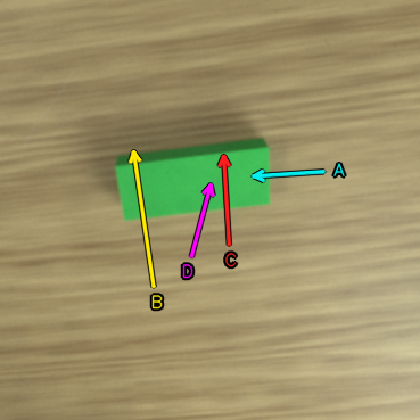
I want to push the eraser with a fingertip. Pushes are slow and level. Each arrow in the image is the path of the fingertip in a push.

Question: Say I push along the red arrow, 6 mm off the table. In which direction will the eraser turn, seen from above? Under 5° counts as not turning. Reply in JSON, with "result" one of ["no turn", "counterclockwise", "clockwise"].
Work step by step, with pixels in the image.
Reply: The push goes from (229, 244) to (223, 156).
In the image, it goes mostly up.
The center of mass is at (192, 179).
The push's line passes right of the center of mass.
Pushing up, right of the center of mass, turns it counterclockwise.
Answer: {"result": "counterclockwise"}
